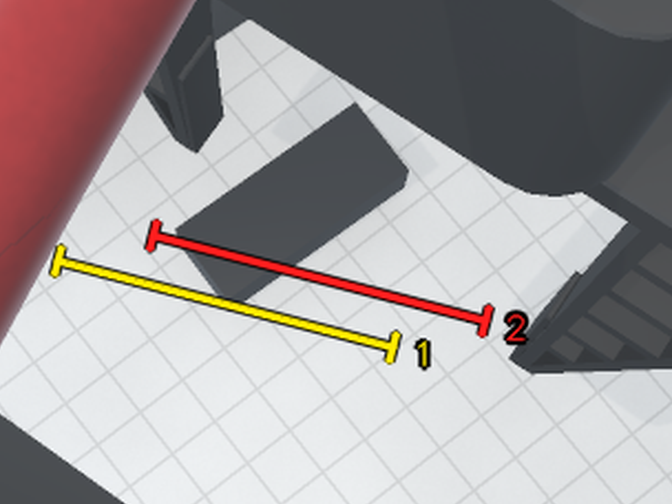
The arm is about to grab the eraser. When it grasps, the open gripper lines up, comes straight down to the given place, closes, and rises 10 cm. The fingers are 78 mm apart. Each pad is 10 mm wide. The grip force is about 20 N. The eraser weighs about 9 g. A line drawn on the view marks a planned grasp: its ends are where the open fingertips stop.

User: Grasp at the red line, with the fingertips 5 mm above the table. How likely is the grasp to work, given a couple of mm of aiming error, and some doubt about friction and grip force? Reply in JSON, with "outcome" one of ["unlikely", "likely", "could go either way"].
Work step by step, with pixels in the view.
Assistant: Open fingertips: (153, 235) and (485, 320)
Way in: clear.
The fingers overlap it by 6 mm from their tips.
Width at the pads: 24 mm
Once gripped, the pads press on it about 5° from head-on.
Weight: about 9 g
Center of mass: (292, 207), 17 mm horizontally from the middle of where it's gripped
The pads can hold that.
Answer: {"outcome": "likely"}
